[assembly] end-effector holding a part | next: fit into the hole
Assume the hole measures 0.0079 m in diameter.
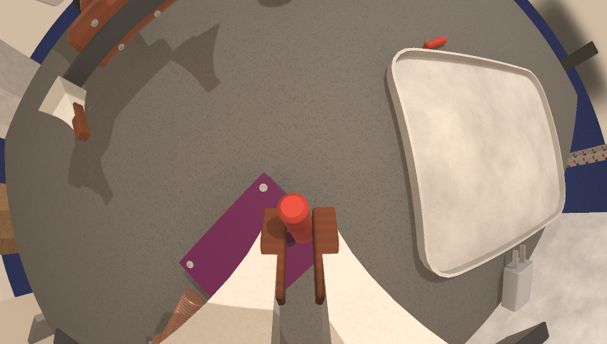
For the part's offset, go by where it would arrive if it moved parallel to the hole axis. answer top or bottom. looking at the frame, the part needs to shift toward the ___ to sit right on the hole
bottom

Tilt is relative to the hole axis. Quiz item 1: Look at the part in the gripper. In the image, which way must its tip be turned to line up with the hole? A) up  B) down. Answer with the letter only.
A

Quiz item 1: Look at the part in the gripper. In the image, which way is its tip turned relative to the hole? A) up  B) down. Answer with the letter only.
B

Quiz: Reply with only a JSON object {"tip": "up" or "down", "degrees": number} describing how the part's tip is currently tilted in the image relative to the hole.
{"tip": "down", "degrees": 21.1}

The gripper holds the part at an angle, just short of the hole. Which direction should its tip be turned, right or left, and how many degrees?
Left, 5.4 degrees

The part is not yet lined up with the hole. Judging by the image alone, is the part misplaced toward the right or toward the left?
Toward the right

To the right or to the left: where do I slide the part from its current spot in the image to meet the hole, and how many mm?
To the left, 7 mm
